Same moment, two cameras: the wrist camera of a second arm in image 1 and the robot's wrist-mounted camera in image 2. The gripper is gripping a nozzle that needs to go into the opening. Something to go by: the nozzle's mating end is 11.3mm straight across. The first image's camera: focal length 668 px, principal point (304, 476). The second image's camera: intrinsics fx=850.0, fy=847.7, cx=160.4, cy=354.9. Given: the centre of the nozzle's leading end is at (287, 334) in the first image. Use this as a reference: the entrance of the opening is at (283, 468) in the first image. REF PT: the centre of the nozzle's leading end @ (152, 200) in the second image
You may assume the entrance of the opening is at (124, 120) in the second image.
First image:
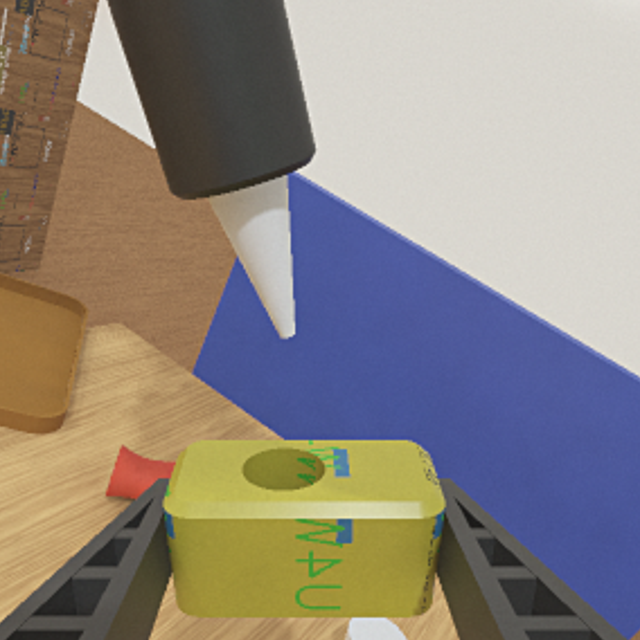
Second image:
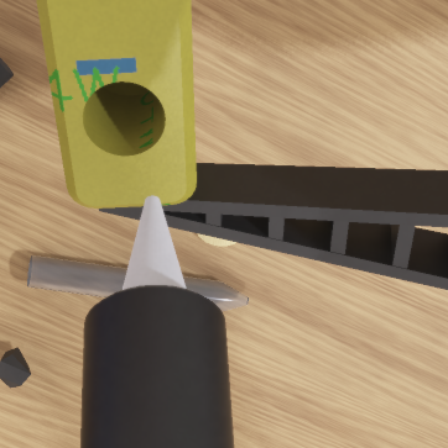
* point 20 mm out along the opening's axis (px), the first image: (281, 361)
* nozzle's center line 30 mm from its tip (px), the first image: (226, 112)
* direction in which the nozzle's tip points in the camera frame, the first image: [0.24, 0.82, 0.51]
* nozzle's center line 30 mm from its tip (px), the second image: (155, 370)
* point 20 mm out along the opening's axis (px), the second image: (120, 184)
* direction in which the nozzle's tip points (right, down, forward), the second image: [-0.02, -0.86, 0.51]
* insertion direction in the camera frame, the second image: [0.00, -0.71, 0.70]
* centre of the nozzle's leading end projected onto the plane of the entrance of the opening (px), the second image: (153, 112)
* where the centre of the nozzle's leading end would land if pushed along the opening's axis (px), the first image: (289, 484)
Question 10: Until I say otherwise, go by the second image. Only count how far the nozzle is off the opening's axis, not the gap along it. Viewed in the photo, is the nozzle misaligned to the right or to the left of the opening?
Right
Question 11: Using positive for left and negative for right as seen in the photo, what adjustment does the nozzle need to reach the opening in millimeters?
+5.1 mm
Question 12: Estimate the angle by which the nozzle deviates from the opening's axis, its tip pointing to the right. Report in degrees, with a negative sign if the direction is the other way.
-2
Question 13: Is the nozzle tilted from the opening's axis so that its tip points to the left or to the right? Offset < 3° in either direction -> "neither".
neither
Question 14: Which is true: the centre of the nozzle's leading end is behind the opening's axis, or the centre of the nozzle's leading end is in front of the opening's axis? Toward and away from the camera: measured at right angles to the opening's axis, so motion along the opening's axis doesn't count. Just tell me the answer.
in front
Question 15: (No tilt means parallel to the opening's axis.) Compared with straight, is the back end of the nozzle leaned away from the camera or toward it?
Away from the camera
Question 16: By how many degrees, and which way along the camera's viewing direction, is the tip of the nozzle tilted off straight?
14° toward the camera
